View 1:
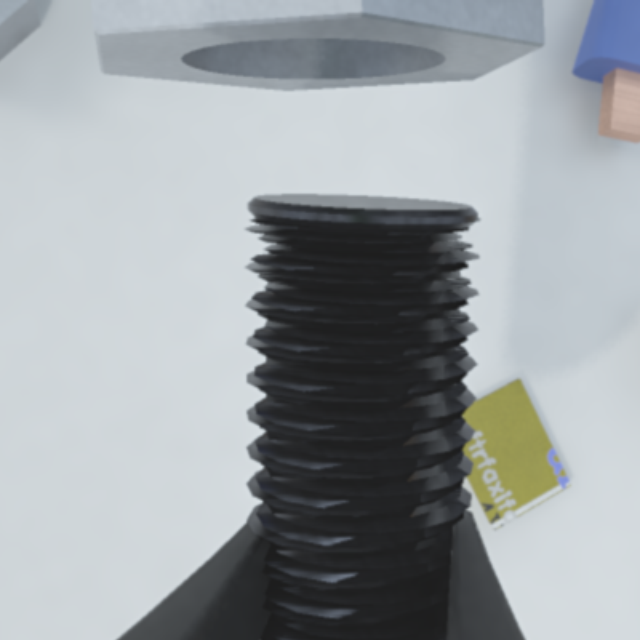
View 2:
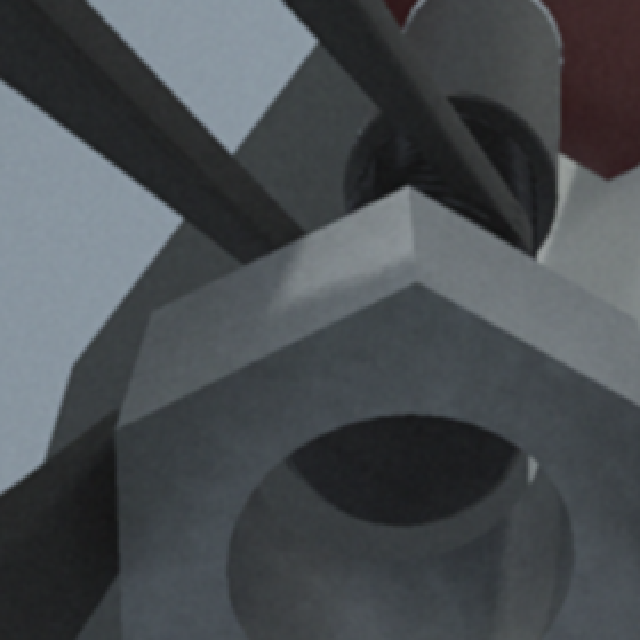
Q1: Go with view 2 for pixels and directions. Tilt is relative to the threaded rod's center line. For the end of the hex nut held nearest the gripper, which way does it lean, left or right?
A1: right
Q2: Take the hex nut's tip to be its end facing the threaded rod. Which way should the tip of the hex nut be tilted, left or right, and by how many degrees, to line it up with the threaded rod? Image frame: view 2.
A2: Right, 7 degrees
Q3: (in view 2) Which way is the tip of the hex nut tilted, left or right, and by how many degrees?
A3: Left, 7 degrees
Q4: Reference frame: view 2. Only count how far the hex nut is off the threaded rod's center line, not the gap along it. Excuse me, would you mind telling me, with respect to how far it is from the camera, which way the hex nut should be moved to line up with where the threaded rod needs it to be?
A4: Farther from the camera
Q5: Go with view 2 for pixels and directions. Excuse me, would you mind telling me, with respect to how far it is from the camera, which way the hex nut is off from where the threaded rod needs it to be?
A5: Too near the camera
